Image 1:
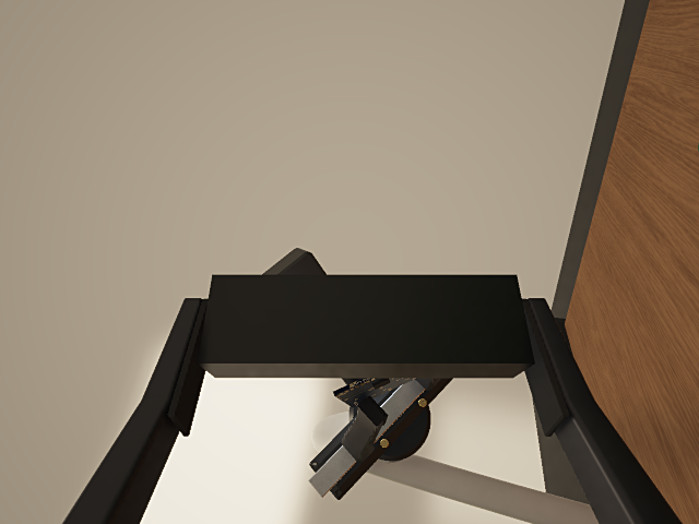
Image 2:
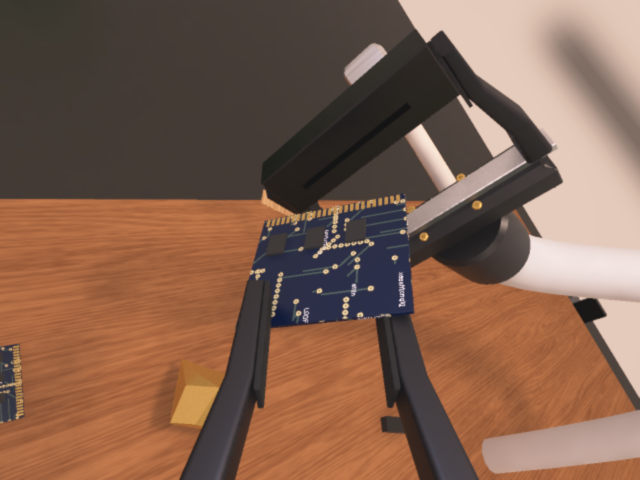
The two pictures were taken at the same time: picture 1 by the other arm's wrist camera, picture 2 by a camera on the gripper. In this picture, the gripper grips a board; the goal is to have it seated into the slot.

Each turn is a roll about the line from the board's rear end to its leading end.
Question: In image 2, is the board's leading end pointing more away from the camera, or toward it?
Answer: away

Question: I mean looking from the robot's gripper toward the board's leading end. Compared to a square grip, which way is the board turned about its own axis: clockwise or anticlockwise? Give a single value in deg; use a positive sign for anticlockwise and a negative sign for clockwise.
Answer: 21
